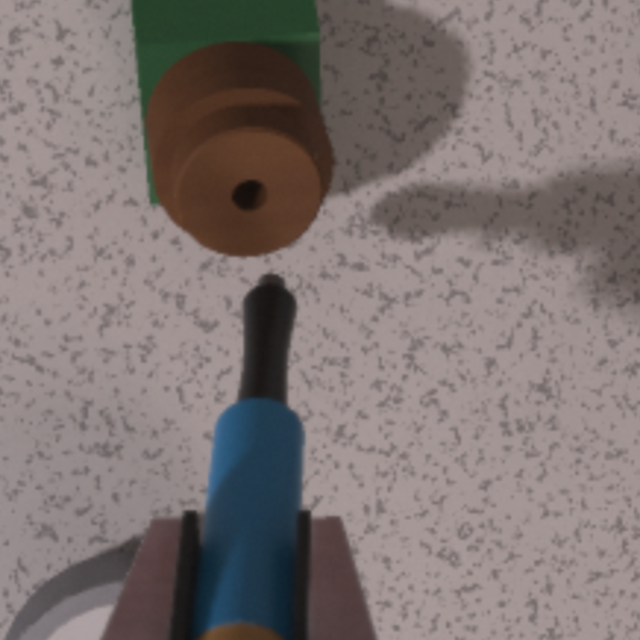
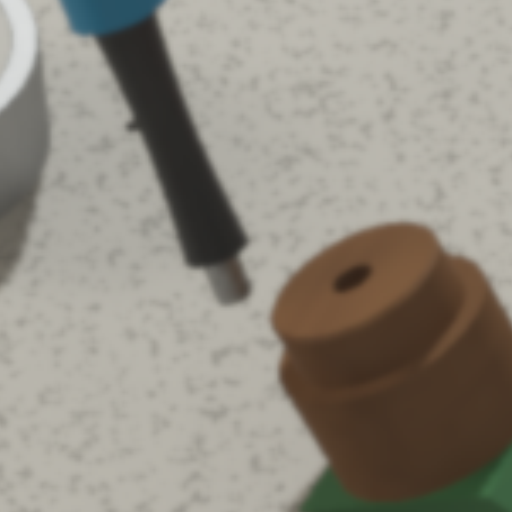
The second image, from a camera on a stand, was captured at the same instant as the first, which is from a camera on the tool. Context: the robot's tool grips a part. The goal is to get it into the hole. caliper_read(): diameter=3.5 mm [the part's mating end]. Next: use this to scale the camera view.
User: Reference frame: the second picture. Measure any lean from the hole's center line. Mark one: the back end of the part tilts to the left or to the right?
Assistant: right
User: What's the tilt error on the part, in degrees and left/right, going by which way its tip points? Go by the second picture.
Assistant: 9° left
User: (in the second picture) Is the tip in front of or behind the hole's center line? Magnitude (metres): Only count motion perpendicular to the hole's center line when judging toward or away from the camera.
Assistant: behind, 0.007 m
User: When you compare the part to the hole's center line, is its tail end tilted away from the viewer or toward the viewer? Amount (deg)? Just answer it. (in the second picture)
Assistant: away, 5°
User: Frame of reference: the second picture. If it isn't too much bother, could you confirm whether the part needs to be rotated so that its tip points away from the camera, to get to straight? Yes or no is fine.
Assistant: Yes
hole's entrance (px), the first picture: x=250, y=195
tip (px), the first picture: x=271, y=285
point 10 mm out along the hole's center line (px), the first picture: x=261, y=243
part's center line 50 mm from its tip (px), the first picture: x=248, y=576
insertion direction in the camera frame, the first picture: [-0.17, -0.58, 0.80]
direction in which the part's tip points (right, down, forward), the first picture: [0.00, -0.54, 0.84]
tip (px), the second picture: x=235, y=296
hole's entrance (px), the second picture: x=352, y=278
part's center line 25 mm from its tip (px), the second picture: x=135, y=50
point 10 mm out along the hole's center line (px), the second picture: x=299, y=191
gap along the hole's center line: 0.001 m
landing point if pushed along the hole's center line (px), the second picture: x=240, y=305
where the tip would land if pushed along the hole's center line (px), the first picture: x=270, y=281
